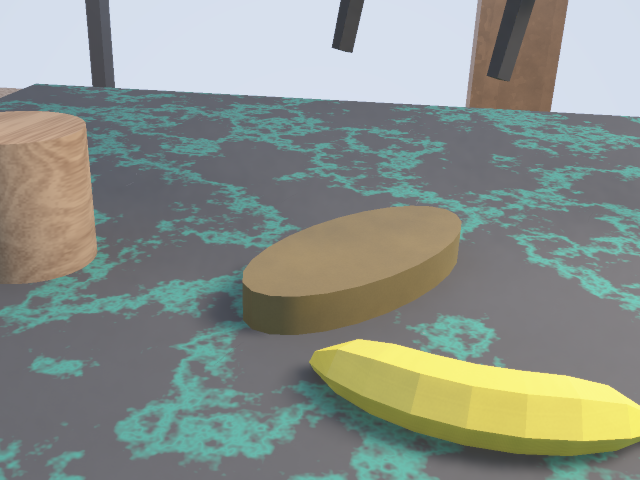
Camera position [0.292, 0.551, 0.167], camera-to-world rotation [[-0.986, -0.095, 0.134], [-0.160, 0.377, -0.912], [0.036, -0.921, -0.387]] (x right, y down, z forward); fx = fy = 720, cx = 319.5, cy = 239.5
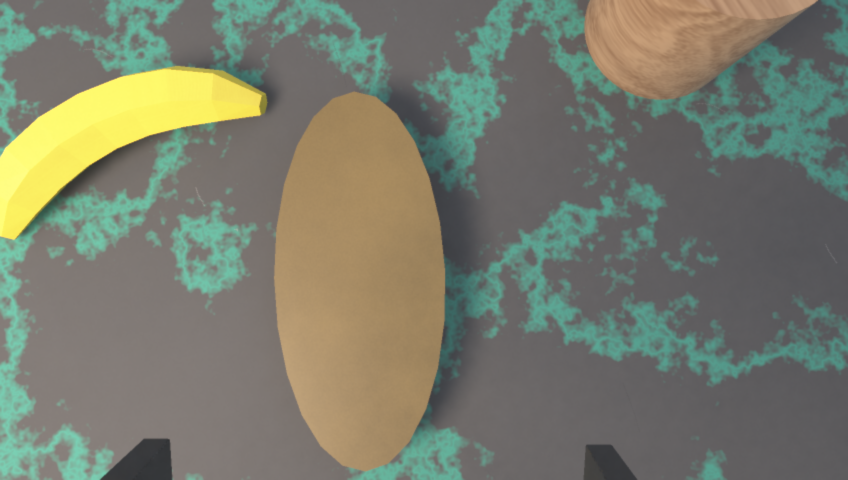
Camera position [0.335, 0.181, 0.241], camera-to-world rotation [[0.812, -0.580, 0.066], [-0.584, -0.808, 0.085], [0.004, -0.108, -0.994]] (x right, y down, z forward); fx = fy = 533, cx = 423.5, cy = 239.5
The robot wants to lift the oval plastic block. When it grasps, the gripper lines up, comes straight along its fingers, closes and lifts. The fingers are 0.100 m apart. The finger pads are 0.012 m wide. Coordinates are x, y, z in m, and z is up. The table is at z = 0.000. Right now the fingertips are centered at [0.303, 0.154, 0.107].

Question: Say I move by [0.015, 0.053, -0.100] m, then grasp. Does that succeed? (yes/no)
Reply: yes

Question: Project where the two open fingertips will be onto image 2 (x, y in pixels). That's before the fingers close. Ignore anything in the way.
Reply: [241, 270] and [469, 273]
